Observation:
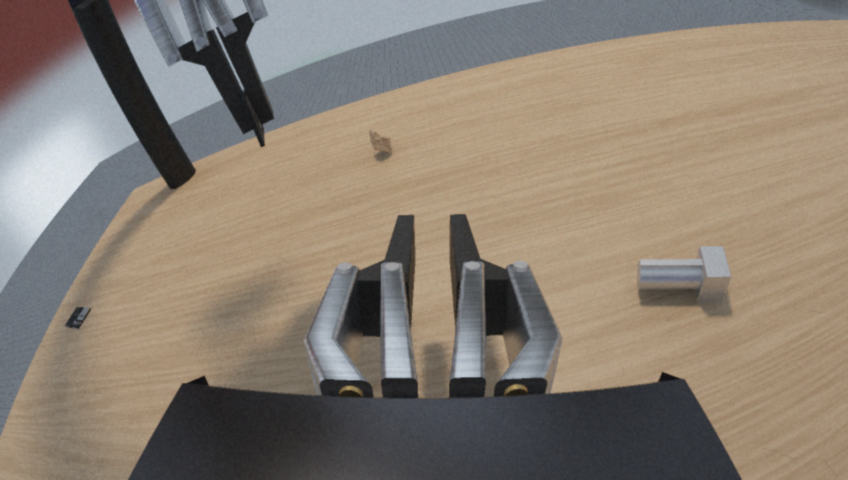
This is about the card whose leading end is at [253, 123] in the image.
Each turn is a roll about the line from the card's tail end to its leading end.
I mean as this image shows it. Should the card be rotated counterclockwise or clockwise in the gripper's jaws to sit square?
counterclockwise

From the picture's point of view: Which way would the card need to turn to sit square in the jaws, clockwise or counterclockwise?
counterclockwise

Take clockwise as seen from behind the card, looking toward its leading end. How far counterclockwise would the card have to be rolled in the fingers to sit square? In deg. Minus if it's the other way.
-4
